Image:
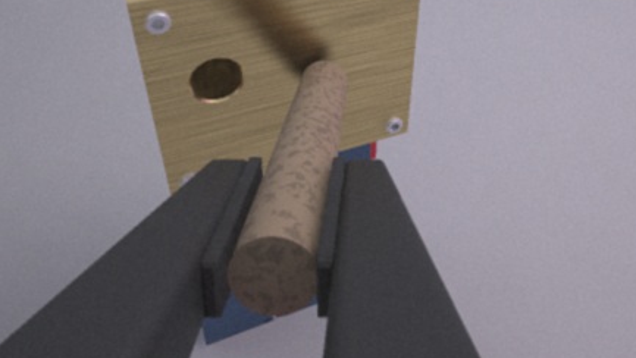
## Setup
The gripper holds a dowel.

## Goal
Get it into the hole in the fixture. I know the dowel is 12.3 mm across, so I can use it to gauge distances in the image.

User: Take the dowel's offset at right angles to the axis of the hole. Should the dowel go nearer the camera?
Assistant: Yes
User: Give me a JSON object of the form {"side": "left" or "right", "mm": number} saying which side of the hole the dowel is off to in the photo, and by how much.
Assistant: {"side": "right", "mm": 24.4}
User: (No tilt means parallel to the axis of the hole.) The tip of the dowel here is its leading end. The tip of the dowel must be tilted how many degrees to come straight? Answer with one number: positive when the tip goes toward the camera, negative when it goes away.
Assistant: +26.7°
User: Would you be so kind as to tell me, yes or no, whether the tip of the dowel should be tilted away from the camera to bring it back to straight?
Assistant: No
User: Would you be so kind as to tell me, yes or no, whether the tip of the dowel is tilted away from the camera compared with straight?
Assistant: Yes
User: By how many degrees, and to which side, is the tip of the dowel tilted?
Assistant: 16.7° to the right
